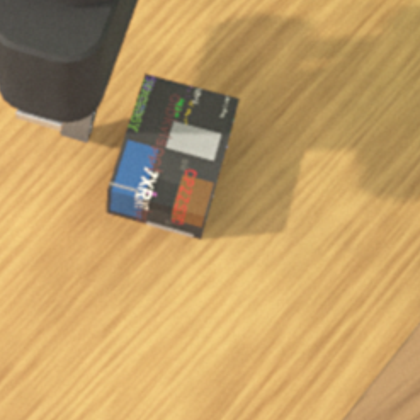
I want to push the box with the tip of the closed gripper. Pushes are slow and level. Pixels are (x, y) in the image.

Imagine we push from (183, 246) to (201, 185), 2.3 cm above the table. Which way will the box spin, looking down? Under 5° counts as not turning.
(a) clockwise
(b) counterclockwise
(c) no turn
b
